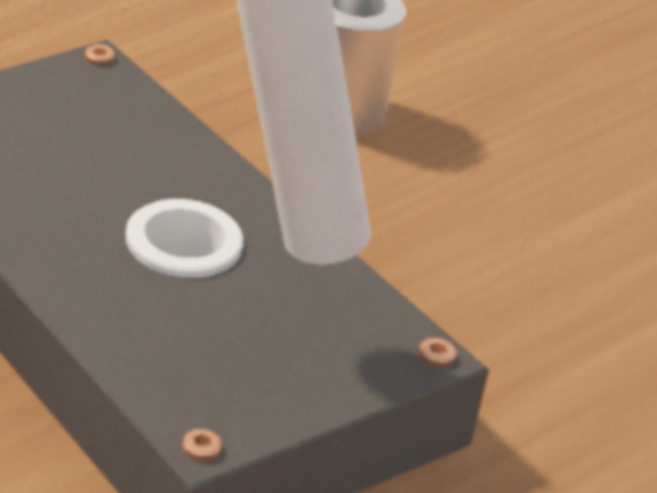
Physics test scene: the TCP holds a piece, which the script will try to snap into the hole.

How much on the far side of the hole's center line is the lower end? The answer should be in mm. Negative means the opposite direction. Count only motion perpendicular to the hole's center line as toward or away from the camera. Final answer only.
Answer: -18
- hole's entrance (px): (184, 233)
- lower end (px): (327, 237)
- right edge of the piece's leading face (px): (370, 234)
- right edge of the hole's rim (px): (226, 239)
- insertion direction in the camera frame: [0.00, 0.83, 0.56]
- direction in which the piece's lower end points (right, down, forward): [0.27, 0.82, 0.51]
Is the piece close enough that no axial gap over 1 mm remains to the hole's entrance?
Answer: no
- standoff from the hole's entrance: 17 mm
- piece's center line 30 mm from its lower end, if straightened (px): (357, 64)
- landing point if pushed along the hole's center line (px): (312, 324)
